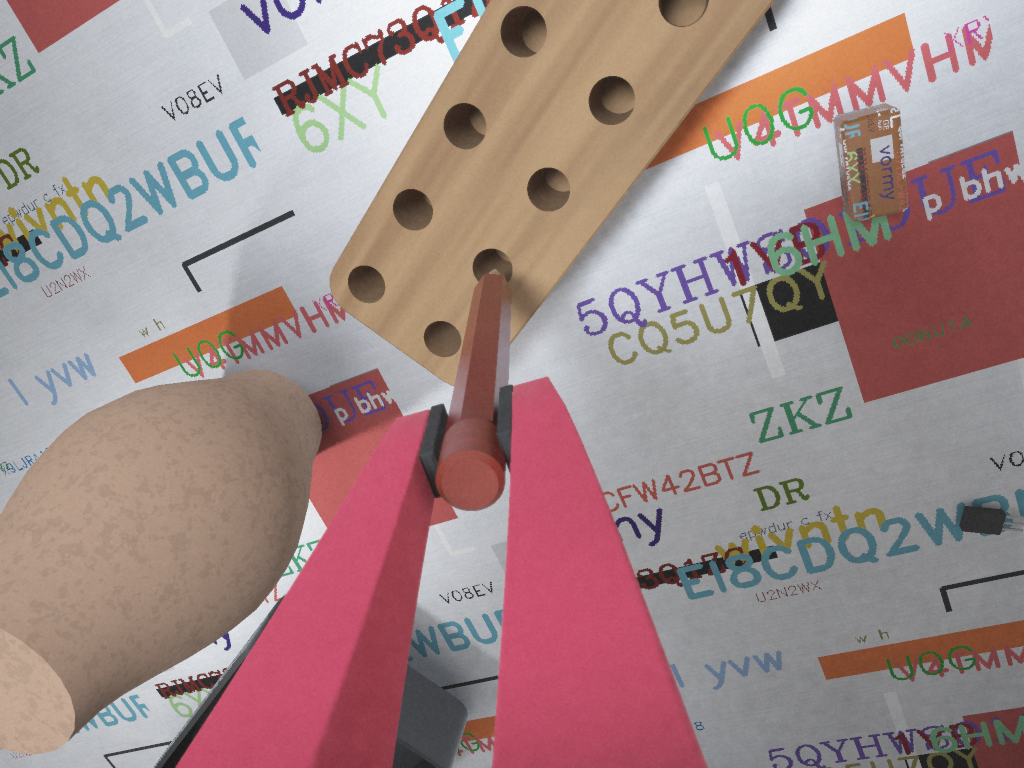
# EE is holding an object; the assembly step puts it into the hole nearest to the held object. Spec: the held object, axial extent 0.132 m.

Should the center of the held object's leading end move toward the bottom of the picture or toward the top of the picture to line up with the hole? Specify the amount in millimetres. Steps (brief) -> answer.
Leading end at (495, 270), hole at (492, 268)
Gap along the axis ≈ 0.3 mm
Pushed straight in, it lands at (495, 270)
Its miss has a component of 1.5 px toward the bottom of the picture
Scale that way ≈ 3.19 px/mm
Offset = 1.5 / 3.19 = 0.5 mm
Answer: 0.5 mm up
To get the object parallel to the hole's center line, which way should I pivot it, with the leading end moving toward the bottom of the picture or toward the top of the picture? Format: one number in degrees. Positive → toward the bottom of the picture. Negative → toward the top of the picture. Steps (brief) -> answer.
Leading end at (495, 270)
50 mm back along its center line: (489, 319)
If it were straight, that would be at (451, 328)
The difference has a component of 9.6 px toward the top of the picture
At about 3.83 px/mm, that's 9.6 / 3.83 = 2.5 mm
Its back end leans asin(2.5 / 50) = 3° that way, so its leading end points toward the bottom of the picture
Answer: -3
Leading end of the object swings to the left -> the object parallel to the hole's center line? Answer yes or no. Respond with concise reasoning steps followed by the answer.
Leading end at (495, 270)
50 mm back along its center line: (489, 319)
If it were straight, that would be at (451, 328)
The difference has a component of 37.3 px to the right
At about 3.96 px/mm, that's 37.3 / 3.96 = 9.4 mm
Its back end leans asin(9.4 / 50) = 11° that way, so its leading end points to the left
Answer: No
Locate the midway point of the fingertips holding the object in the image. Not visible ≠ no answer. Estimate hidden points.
(478, 414)
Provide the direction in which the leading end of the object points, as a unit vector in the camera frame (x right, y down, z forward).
[0.01, -0.39, 0.92]
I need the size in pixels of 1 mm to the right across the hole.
3.2
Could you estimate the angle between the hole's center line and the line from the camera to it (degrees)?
21
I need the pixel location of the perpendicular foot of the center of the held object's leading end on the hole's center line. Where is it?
(492, 268)
